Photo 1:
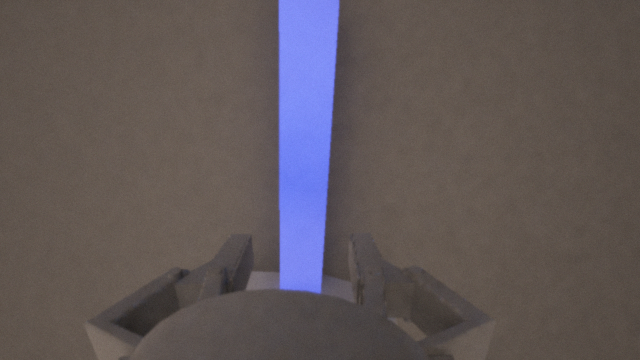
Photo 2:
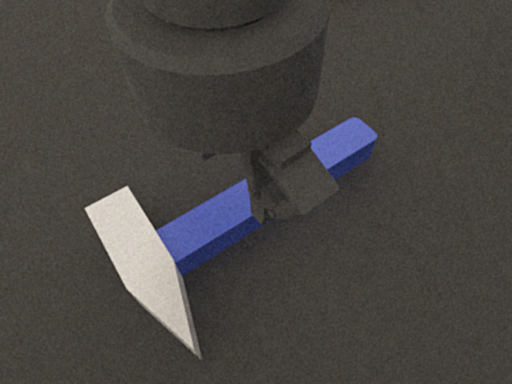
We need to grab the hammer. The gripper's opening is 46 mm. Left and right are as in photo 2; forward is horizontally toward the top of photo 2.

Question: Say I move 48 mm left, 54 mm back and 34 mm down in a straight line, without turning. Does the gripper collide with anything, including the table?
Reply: Yes.
